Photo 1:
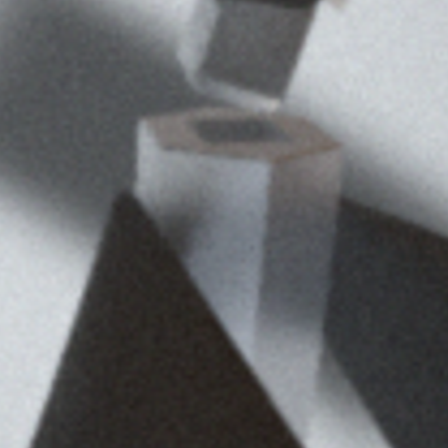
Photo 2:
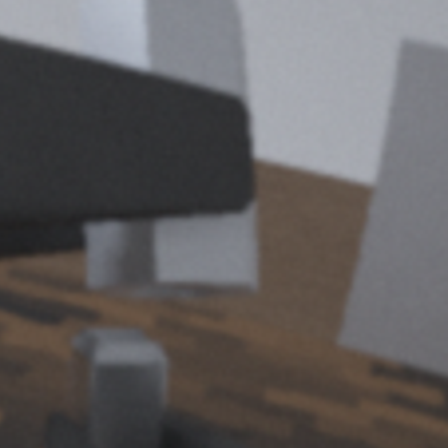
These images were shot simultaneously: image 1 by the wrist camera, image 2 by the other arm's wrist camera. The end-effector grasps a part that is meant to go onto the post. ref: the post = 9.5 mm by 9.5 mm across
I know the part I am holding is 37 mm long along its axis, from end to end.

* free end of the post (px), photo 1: (222, 95)
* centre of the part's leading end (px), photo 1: (239, 130)
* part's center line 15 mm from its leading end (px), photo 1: (229, 261)
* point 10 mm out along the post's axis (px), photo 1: (186, 191)
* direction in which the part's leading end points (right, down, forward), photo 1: [0.00, -0.97, -0.25]
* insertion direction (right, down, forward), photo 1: [0.31, -0.93, -0.22]
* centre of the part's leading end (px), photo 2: (175, 292)
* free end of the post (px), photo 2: (120, 335)
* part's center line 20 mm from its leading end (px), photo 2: (170, 135)
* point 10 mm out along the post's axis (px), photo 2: (125, 251)
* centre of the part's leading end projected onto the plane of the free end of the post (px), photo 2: (172, 323)
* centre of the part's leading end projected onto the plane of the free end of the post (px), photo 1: (251, 95)
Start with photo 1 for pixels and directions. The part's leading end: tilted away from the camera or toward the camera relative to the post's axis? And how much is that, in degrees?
7° toward
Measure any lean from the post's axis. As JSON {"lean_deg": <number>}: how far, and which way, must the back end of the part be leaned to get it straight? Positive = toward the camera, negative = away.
{"lean_deg": 7}
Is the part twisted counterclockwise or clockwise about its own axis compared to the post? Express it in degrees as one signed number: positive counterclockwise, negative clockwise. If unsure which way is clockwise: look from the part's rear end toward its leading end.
-3
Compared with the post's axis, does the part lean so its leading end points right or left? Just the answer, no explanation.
left
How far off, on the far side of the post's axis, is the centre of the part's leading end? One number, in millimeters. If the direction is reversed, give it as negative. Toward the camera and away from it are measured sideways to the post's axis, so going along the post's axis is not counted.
10
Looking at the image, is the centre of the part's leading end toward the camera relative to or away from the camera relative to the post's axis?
away
